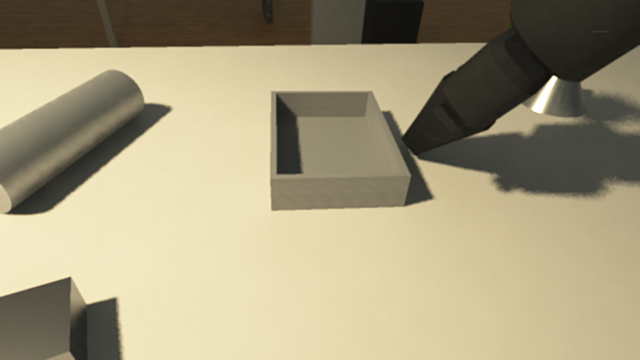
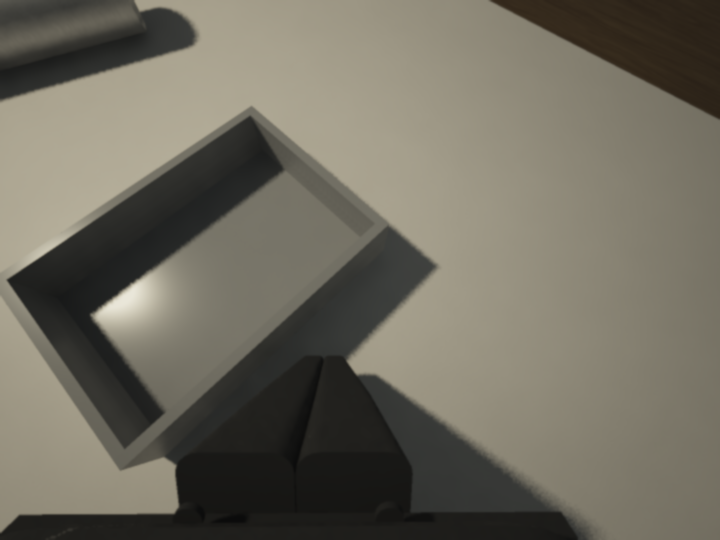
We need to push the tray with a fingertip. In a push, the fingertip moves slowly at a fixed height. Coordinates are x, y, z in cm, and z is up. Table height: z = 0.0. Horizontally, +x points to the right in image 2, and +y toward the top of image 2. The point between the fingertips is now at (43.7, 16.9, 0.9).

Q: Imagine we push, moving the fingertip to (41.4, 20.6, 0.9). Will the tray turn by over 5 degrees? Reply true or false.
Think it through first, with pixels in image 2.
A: The push goes from (324, 375) to (272, 280).
In image 2, it goes mostly up.
The center of mass is at (216, 267).
The push's line passes right of the center of mass.
Pushing up, right of the center of mass, turns it counterclockwise.
Answer: true

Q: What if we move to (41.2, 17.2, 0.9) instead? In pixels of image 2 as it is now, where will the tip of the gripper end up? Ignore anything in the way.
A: (260, 366)

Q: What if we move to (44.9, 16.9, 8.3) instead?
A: (365, 346)

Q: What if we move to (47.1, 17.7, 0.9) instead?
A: (413, 352)

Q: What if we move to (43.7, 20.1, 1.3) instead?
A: (326, 289)
